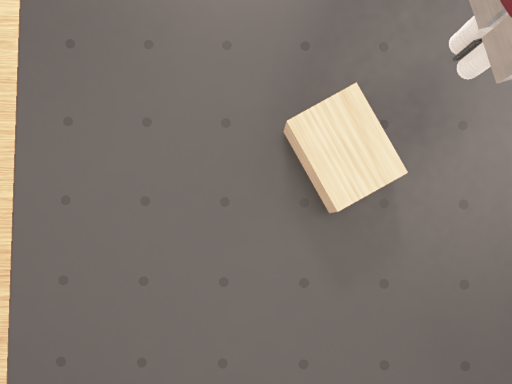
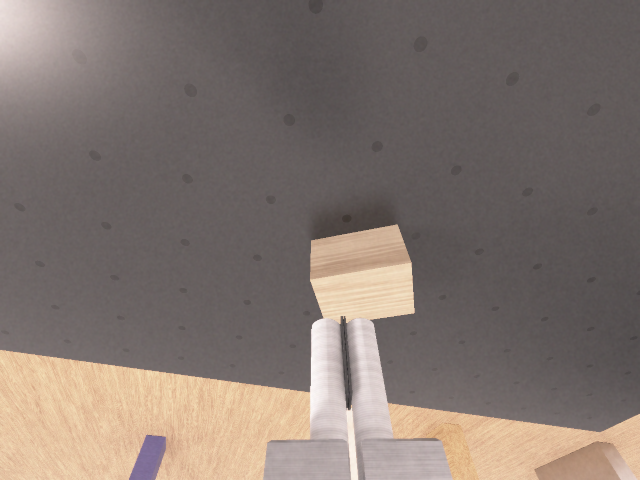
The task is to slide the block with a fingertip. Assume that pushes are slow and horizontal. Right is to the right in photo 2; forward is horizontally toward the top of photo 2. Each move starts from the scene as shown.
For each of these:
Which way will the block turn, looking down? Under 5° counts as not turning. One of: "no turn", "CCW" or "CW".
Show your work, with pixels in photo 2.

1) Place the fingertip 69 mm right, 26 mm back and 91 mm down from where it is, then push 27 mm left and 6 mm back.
Center of mass: [361, 275]
Path: [433, 237] to [392, 244]
Looking along the push, its line passes 21 mm right of the center of mass.
Pushing on the right turns it counterclockwise.
Answer: CCW

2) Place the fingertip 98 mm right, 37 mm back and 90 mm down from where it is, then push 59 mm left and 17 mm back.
Center of mass: [361, 275]
Path: [470, 249] to [383, 267]
The line of the push goes through the center of mass.
That leaves almost no lever to turn it.
Answer: no turn
